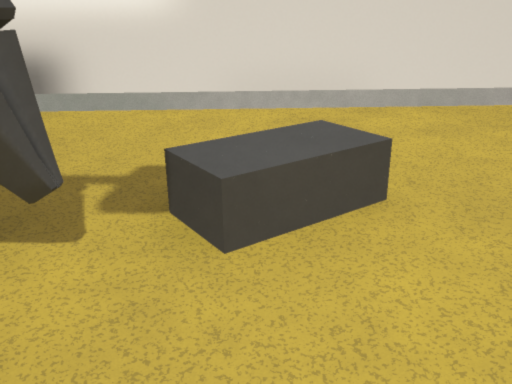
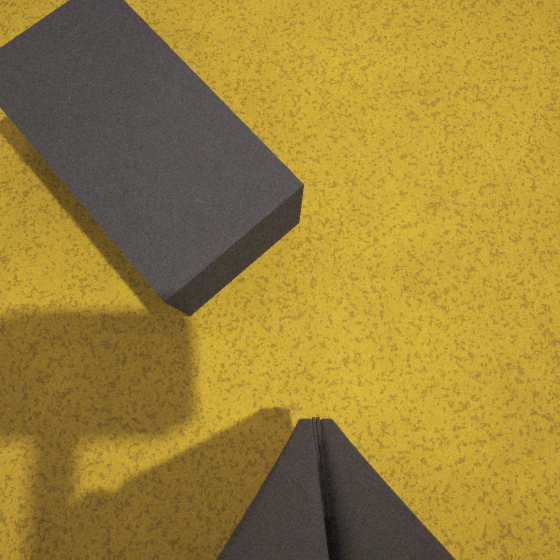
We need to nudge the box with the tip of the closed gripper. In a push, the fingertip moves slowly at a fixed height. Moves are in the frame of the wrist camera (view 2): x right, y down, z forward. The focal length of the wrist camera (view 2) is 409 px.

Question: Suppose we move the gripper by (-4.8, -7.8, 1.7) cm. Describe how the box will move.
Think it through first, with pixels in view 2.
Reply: The push goes from (314, 436) to (165, 182).
In view 2, it goes mostly up.
The center of mass is at (147, 152). Projected to the push's height, it's at (139, 139).
The push's line passes through the center of mass.
Pushing up, through the center of mass, slides it with almost no turn.
Answer: It slides along with almost no turn.

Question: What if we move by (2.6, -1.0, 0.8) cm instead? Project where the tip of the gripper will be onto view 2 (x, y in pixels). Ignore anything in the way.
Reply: (395, 393)

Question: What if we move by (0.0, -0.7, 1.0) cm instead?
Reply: (312, 401)
